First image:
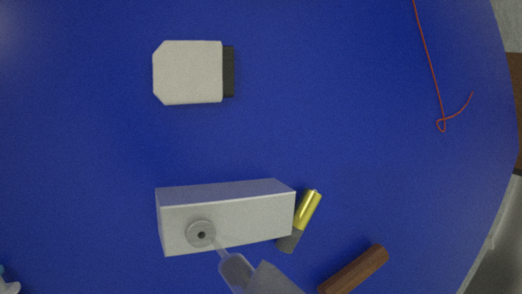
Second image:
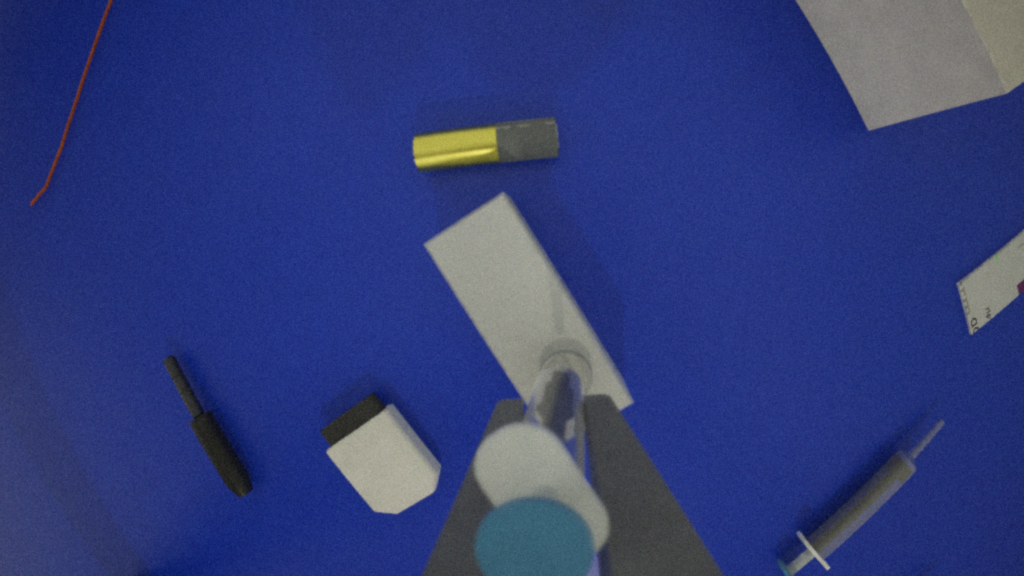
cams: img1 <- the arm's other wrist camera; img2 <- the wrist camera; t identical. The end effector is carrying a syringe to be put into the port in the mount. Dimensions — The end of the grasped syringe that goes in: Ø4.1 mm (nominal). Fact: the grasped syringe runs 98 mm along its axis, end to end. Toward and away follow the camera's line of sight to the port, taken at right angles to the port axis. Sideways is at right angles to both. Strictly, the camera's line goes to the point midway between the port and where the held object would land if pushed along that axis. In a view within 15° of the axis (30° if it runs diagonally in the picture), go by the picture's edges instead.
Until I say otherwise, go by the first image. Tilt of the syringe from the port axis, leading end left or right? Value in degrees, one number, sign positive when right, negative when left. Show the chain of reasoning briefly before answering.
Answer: Leading end at [213, 240]
30 mm back along its center line: [236, 271]
If it were straight, that would be at [234, 274]
The difference has a component of 3.2 px right
At about 2.3 px/mm, that's 3.2 / 2.3 = 1.4 mm
Its back end leans asin(1.4 / 30) = 3° that way, so its leading end points left
So: -3
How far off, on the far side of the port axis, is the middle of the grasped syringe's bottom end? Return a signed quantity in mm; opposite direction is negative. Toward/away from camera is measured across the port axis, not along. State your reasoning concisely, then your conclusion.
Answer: The first image: leading end at [213, 240], port at [201, 235]
The second image: leading end at [562, 366], port at [566, 378]
Let g be the gap along the axis, d the offset away from the first image's camera, and s the offset to the right in the first image
s ≈ 4.0 mm
In the first image it looks 5.4 mm out along the axis: 0.54 g + 0.84 d - 0.02 s = 5.4
In the second image it looks -3.5 mm out along the axis: 0.28 g - 0.74 d - 0.61 s = -3.5
Solving: g = 5.0 mm, d = 3.3 mm
So: +3.3
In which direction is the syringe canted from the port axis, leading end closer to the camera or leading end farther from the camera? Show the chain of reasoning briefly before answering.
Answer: Leading end at [213, 240]
30 mm back along its center line: [236, 271]
If it were straight, that would be at [234, 274]
The difference has a component of 1.3 px closer to the camera
At about 1.69 px/mm, that's 1.3 / 1.69 = 0.8 mm
Its back end leans asin(0.8 / 30) = 2° that way, so its leading end points farther from the camera
So: farther
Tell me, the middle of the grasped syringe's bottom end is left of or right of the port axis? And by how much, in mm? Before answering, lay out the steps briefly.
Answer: Leading end at [213, 240], port at [201, 235]
Gap along the axis ≈ 5.0 mm
Pushed straight in, it lands at [210, 236]
Its miss has a component of 7.5 px right
Scale that way ≈ 1.86 px/mm
Offset = 7.5 / 1.86 = 4.0 mm
So: right, 4.0 mm
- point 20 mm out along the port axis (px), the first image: [212, 255]
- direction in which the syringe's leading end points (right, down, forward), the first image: [-0.47, -0.16, 0.87]
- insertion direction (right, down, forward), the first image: [-0.44, -0.21, 0.87]
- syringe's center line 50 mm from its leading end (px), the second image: [553, 425]
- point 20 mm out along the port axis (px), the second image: [568, 398]
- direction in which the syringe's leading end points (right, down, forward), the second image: [0.12, -0.12, 0.99]
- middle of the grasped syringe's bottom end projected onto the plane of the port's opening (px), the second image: [561, 362]
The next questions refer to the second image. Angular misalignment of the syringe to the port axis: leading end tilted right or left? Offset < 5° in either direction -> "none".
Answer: none
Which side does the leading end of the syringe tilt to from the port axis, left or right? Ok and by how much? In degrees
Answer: right, 3°
